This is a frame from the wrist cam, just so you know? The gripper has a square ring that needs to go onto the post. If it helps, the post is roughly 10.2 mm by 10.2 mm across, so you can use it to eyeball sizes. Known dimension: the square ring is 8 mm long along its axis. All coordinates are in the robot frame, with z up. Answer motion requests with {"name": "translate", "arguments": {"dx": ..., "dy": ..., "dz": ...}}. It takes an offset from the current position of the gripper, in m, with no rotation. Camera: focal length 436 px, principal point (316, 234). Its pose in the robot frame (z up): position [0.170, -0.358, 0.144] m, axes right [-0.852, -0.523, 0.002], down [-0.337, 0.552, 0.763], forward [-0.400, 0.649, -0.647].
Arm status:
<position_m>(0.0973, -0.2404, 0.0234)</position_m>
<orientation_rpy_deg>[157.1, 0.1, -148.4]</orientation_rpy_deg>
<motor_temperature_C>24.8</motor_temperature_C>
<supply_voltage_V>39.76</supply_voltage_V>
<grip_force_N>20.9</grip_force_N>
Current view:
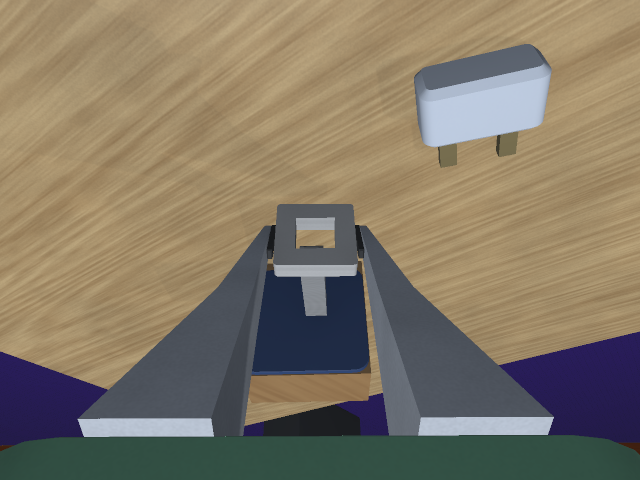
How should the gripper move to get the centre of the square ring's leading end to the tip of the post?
{"name": "translate", "arguments": {"dx": 0.0003, "dy": 0.0029, "dz": 0.0022}}
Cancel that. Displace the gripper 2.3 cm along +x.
{"name": "translate", "arguments": {"dx": 0.0230, "dy": 0.0000, "dz": 0.0000}}
